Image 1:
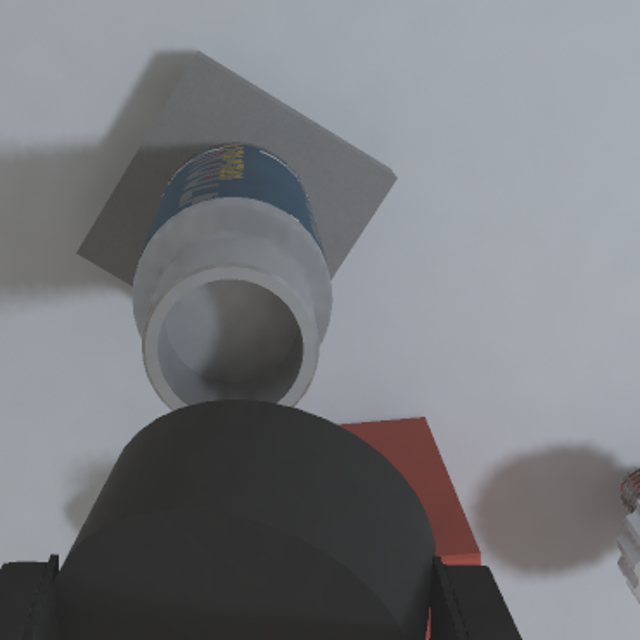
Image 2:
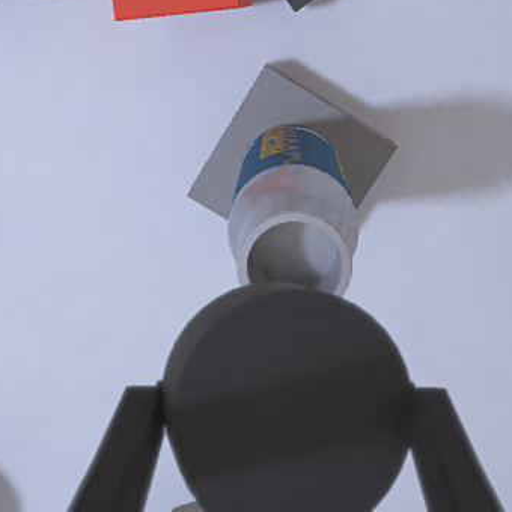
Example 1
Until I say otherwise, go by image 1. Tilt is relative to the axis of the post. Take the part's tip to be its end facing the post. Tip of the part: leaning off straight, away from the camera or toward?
Toward

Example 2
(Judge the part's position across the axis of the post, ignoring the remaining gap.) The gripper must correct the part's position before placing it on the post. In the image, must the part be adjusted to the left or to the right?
To the left

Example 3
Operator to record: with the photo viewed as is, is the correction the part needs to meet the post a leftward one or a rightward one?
Leftward

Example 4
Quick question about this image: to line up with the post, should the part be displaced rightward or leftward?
It should be displaced leftward.

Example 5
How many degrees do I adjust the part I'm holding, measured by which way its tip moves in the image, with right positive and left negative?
-14.0°

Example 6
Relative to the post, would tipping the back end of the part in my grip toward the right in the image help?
Yes
